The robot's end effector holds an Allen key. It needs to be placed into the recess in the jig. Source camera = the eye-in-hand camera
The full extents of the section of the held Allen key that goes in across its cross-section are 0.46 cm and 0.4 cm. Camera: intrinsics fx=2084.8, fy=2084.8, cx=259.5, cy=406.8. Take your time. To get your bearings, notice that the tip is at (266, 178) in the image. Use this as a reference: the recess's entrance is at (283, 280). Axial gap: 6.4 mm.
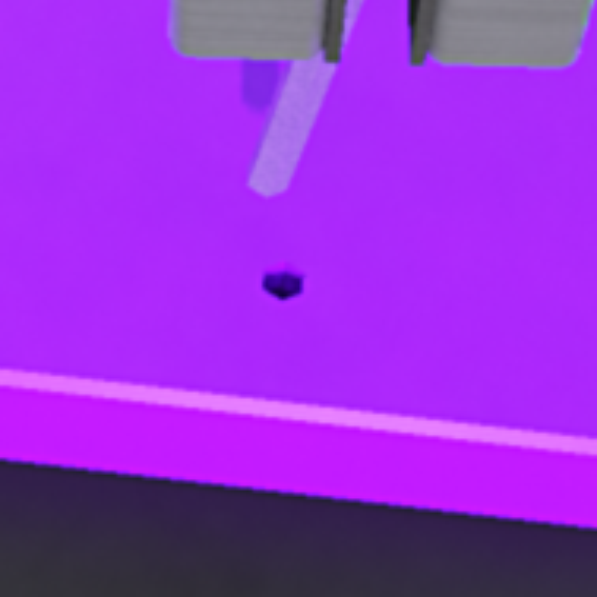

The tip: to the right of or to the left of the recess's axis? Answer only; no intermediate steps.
left

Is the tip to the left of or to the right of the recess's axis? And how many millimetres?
4 mm left

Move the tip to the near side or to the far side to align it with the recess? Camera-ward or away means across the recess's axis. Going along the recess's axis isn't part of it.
near side

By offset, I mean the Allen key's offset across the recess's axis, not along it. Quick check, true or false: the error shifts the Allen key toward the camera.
False

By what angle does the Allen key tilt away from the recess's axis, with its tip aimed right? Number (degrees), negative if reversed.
-6

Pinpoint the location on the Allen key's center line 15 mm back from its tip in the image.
(295, 102)

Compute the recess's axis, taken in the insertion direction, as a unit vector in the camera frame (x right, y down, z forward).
[-0.08, 0.42, 0.90]

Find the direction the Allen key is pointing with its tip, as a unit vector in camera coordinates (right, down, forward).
[-0.18, 0.38, 0.90]

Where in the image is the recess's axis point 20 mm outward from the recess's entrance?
(302, 179)

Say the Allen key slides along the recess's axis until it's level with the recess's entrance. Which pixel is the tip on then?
(261, 210)
